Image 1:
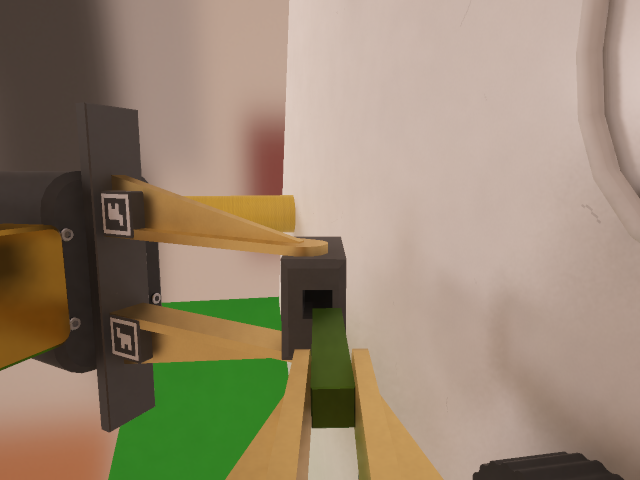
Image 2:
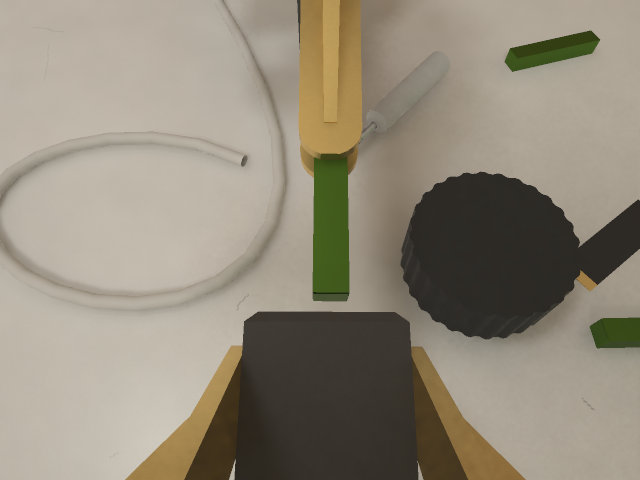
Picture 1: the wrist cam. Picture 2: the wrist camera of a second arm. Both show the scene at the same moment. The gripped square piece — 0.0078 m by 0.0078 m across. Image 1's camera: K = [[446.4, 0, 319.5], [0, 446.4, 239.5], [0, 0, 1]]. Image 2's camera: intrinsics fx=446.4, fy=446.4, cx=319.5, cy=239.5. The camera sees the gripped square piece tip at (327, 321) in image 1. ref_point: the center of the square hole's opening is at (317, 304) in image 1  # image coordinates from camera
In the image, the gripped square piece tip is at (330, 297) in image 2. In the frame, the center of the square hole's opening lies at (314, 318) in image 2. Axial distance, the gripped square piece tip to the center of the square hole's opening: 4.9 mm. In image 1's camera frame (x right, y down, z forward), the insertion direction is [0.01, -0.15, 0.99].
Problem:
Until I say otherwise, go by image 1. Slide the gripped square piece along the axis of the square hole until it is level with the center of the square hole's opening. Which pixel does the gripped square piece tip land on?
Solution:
(327, 315)
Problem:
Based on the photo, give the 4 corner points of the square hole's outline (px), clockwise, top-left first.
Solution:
(302, 290), (332, 290), (332, 319), (302, 319)
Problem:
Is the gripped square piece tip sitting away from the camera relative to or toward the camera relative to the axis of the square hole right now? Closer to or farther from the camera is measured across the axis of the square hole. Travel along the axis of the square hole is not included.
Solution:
Away
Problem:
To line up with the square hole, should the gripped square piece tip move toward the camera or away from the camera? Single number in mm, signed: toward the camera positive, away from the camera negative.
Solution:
3.2
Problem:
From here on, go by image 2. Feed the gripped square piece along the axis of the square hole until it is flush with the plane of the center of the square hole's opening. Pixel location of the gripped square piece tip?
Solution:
(330, 320)
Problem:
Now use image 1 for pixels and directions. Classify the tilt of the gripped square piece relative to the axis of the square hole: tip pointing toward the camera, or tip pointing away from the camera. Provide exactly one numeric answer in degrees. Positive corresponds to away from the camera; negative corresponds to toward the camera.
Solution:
0
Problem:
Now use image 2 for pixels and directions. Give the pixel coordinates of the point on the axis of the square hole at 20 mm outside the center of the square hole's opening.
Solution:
(315, 228)
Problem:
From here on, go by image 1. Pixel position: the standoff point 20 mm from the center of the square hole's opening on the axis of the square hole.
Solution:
(316, 329)
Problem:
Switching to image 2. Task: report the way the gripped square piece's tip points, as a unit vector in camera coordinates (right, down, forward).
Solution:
[-0.01, 0.94, -0.34]
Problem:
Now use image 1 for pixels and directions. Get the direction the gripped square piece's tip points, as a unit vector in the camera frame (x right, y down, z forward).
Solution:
[-0.01, -0.15, 0.99]
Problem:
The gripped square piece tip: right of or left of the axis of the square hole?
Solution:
Right
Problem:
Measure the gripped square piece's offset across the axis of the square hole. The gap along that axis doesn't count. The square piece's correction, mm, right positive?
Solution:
-2.8 mm
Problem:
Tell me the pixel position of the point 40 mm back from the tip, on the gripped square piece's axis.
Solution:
(332, 392)
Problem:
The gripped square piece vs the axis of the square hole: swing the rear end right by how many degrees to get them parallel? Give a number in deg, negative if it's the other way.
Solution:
-1
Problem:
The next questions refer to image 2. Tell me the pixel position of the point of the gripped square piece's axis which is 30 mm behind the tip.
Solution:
(330, 175)
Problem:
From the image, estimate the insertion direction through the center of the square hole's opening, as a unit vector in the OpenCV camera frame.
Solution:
[-0.01, 0.95, -0.32]
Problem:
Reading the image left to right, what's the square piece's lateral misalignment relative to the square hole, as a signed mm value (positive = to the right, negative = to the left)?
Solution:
+3.3 mm
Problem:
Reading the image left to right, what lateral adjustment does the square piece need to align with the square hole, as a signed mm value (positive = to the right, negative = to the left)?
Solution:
-3.3 mm
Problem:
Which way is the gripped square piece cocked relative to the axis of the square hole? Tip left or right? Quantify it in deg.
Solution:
0 deg
